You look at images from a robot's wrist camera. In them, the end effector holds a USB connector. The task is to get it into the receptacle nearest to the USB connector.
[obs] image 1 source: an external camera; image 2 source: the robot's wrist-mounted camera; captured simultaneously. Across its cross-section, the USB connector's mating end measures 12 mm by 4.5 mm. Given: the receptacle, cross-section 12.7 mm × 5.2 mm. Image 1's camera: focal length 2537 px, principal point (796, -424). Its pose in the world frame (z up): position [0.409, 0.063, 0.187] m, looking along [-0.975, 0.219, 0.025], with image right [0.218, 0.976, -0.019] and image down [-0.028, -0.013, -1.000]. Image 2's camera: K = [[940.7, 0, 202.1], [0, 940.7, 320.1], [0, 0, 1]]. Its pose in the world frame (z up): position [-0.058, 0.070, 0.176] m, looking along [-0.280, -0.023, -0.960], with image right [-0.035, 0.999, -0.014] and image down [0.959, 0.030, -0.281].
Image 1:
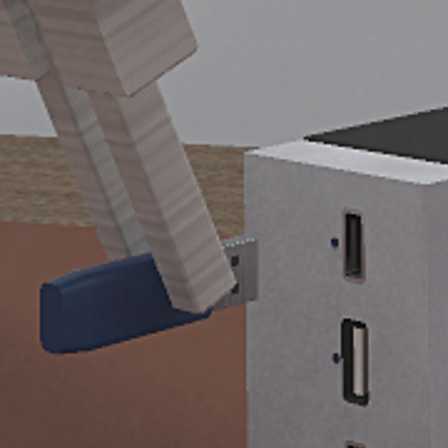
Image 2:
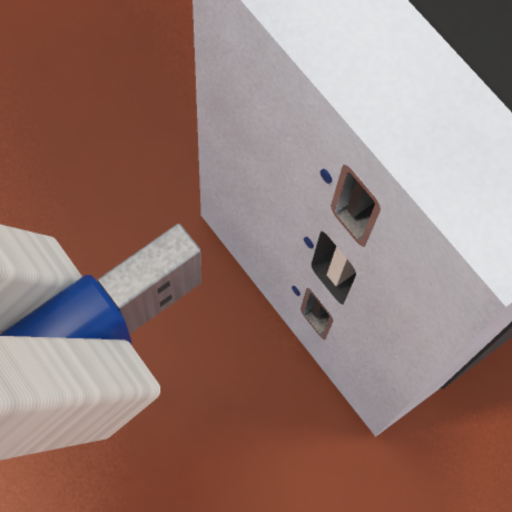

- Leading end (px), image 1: (251, 267)
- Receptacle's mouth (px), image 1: (353, 245)
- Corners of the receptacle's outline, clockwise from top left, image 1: (344, 212), (361, 215), (362, 279), (345, 276)
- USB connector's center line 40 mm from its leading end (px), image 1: (77, 311)
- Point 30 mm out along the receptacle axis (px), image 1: (231, 277)
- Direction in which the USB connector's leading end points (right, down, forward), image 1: [0.62, 0.01, 0.78]
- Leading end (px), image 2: (191, 253)
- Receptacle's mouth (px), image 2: (354, 207)
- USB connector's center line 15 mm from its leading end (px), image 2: (91, 324)
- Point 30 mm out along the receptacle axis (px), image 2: (155, 347)
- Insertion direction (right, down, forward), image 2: [0.81, -0.57, 0.16]
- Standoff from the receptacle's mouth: 19 mm
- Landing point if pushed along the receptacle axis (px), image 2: (316, 167)
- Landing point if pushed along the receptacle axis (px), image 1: (328, 247)
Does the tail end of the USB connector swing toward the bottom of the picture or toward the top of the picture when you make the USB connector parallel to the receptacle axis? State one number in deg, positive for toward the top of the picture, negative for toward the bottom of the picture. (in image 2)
+1
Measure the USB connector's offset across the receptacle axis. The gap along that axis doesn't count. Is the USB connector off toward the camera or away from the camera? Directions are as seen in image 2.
away from the camera
